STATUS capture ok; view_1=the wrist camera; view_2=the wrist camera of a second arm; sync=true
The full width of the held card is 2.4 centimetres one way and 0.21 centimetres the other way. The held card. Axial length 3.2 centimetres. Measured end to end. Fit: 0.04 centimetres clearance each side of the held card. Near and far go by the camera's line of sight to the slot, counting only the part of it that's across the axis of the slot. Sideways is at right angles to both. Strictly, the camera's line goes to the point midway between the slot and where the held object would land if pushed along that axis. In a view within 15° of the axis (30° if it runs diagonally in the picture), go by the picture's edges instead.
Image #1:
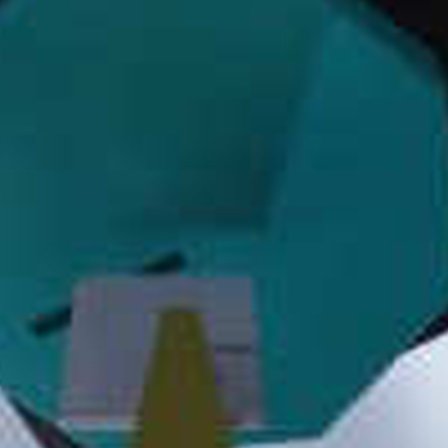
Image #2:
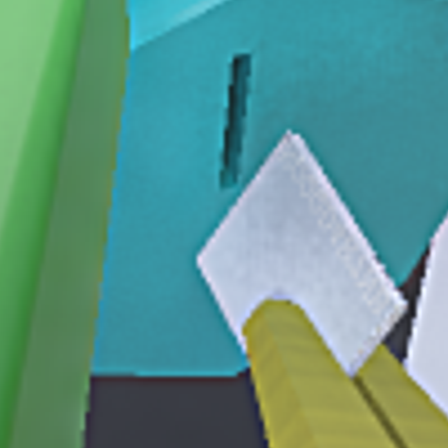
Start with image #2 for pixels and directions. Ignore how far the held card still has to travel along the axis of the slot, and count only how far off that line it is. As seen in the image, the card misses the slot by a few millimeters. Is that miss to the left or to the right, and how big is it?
To the left, 3.8 mm
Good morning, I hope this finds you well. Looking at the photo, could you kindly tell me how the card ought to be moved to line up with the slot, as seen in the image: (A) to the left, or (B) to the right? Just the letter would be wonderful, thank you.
B
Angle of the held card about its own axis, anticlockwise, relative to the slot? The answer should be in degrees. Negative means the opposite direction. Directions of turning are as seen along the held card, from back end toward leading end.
-29
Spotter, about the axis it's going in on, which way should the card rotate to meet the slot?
Counterclockwise
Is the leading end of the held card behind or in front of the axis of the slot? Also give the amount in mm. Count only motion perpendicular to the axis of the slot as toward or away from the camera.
8.8 mm behind
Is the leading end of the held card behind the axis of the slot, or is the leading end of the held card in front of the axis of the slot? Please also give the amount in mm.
8.8 mm behind
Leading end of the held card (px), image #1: x=164, y=281
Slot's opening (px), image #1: x=107, y=295
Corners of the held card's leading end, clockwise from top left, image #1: x=77, y=274, x=251, y=274, x=251, y=288, x=77, y=288
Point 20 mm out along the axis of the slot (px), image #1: x=99, y=377
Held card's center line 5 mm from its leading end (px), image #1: x=163, y=300
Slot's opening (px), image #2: x=235, y=123
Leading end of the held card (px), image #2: x=245, y=197
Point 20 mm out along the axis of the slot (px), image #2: x=296, y=226
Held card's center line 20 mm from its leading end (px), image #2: x=307, y=303
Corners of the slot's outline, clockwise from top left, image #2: x=232, y=56, x=252, y=52, x=237, y=186, x=218, y=190
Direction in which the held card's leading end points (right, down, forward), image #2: [-0.37, -0.60, 0.71]
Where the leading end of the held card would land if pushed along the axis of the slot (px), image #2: x=232, y=173
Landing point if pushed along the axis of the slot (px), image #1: x=164, y=263
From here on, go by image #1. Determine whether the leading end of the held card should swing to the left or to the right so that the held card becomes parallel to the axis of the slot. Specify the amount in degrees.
0°
